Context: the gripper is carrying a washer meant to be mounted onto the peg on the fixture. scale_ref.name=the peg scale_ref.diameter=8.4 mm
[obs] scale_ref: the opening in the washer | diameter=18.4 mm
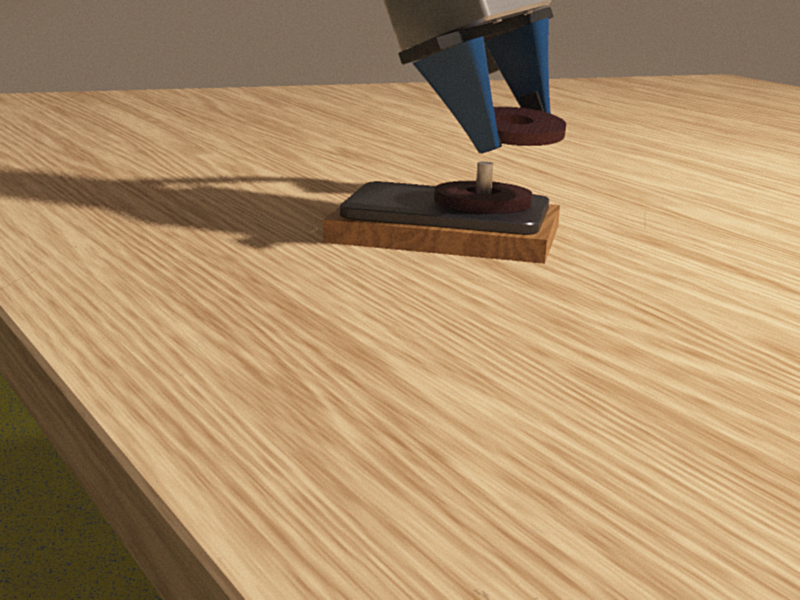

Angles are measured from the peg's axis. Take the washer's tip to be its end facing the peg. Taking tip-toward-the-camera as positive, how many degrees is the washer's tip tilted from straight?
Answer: -6 degrees

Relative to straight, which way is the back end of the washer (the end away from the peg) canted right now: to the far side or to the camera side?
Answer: Camera side

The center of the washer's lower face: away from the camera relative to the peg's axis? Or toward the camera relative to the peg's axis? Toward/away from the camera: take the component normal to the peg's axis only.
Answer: toward

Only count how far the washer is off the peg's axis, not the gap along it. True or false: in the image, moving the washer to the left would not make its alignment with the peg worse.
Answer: True

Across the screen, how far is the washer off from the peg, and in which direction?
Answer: 13.6 mm to the right

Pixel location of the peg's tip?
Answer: (485, 162)

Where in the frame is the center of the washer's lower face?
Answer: (514, 131)

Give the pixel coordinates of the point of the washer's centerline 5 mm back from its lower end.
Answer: (515, 122)

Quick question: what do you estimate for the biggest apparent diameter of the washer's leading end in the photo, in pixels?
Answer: 101 px

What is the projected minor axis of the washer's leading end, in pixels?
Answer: 26 px

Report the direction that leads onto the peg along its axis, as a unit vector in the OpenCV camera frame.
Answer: [-0.04, 0.96, 0.29]

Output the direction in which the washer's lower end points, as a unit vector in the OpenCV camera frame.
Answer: [-0.07, 0.92, 0.39]

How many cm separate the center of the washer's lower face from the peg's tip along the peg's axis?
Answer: 1.85 cm

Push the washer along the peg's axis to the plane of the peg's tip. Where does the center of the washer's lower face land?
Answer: (511, 168)

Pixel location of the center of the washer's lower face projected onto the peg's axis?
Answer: (487, 127)
